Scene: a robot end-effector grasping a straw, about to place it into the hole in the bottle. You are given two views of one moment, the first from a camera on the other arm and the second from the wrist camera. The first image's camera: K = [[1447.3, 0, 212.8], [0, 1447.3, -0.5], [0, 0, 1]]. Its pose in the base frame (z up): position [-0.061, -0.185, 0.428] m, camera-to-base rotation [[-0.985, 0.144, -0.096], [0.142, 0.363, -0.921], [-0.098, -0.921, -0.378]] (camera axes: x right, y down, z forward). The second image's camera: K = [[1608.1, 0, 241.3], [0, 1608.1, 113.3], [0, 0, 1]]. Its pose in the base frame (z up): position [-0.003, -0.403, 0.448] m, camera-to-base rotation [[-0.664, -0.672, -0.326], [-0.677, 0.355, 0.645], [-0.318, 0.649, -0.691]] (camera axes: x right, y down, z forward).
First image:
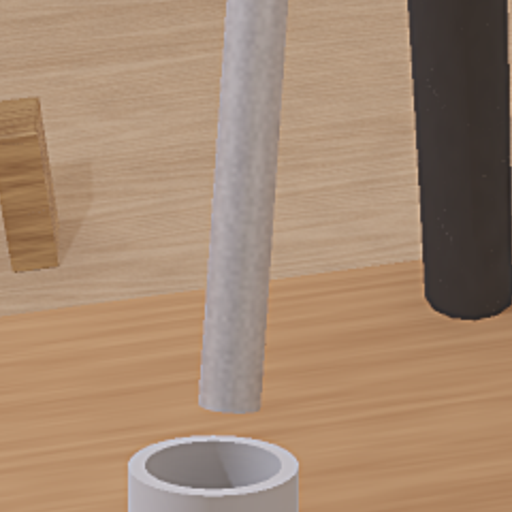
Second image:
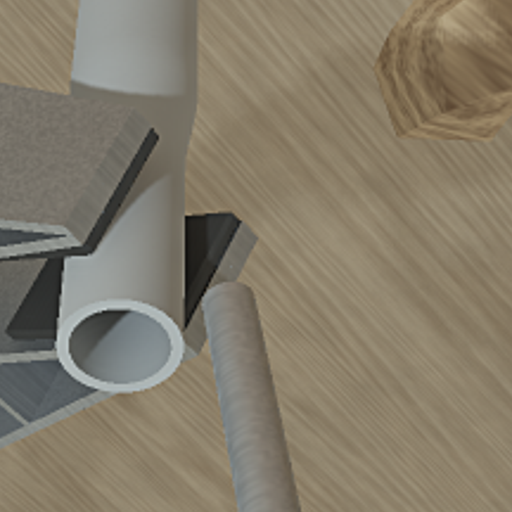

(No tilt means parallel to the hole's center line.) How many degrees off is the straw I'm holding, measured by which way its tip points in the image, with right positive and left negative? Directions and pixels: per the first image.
-4°
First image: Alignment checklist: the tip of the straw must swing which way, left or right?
right
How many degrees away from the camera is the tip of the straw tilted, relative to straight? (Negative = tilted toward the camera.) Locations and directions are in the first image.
-5°
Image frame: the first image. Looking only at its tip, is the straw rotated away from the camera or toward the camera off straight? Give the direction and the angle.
Toward the camera, 5°
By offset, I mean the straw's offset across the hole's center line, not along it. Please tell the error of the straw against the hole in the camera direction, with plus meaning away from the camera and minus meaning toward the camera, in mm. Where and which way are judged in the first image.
+13.1 mm
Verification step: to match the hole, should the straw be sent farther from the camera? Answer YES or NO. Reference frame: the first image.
NO
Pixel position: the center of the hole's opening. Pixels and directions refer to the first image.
(213, 463)
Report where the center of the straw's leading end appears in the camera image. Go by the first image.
(229, 406)
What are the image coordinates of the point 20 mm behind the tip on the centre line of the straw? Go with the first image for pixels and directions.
(245, 177)
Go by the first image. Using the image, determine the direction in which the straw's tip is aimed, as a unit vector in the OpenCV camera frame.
[-0.07, 1.00, -0.06]
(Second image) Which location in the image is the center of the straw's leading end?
(228, 301)
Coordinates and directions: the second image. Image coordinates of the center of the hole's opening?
(120, 347)
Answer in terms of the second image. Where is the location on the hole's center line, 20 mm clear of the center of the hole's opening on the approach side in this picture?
(111, 494)
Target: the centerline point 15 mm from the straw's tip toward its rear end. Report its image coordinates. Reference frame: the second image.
(249, 407)
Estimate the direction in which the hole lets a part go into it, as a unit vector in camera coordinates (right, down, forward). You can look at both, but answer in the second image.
[-0.02, -0.58, 0.81]
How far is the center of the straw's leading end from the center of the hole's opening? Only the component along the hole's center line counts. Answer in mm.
0.5 mm
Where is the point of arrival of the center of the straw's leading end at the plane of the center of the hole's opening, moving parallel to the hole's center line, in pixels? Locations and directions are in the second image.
(228, 298)
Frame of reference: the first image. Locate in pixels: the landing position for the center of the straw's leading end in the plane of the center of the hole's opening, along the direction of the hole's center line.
(229, 411)
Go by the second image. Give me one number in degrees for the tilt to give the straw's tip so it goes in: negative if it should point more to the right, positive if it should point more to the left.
-7°
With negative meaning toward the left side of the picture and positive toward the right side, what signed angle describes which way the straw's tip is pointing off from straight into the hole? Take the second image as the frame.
-7°
